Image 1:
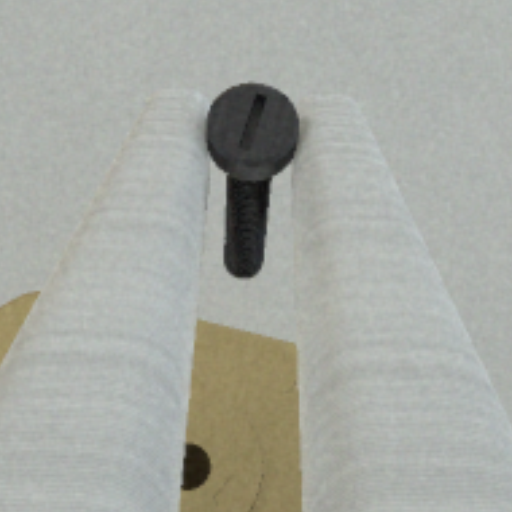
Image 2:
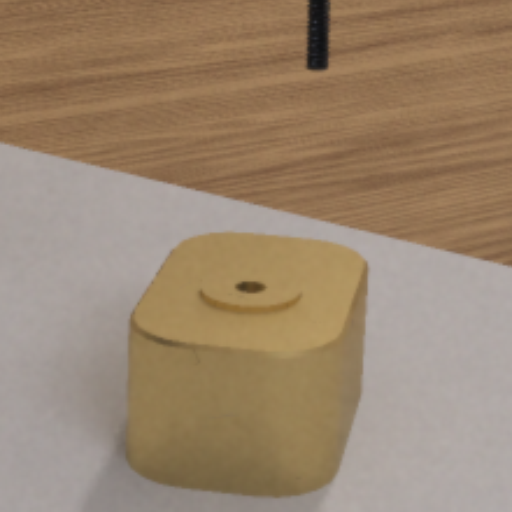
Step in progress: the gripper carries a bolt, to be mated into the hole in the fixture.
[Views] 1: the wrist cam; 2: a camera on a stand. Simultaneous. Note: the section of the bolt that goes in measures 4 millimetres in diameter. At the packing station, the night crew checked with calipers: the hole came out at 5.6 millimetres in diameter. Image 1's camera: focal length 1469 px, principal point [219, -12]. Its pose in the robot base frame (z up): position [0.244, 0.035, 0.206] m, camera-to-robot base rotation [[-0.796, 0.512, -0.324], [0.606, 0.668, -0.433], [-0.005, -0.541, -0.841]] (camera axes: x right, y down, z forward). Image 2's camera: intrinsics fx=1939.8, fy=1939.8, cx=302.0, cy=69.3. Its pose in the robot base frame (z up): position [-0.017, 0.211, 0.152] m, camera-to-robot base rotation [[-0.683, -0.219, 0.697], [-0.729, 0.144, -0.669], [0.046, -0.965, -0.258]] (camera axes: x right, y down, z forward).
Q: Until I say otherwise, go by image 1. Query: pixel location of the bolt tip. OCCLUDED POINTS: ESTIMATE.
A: [243, 261]
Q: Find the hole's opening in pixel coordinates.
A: [188, 466]
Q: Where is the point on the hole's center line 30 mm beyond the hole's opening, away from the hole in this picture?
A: [181, 388]
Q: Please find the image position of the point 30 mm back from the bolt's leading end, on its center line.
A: [252, 128]
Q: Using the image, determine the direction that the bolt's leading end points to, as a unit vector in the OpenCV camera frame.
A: [-0.01, 0.52, 0.85]
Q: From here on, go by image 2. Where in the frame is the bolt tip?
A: [317, 68]
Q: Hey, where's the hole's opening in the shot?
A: [250, 287]
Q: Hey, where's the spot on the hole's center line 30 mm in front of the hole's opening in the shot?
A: [257, 123]
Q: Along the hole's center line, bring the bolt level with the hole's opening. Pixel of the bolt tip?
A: [305, 301]
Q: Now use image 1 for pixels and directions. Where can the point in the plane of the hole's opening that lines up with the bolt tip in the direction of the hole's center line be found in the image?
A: [240, 391]
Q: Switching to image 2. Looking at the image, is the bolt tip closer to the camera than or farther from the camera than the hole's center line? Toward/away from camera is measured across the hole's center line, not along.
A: closer
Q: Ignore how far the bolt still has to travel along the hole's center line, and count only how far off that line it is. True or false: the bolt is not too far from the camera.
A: True
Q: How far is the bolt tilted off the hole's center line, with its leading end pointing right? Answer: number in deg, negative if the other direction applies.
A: 1
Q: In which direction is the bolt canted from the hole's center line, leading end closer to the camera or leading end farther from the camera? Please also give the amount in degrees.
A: farther, 1 degree
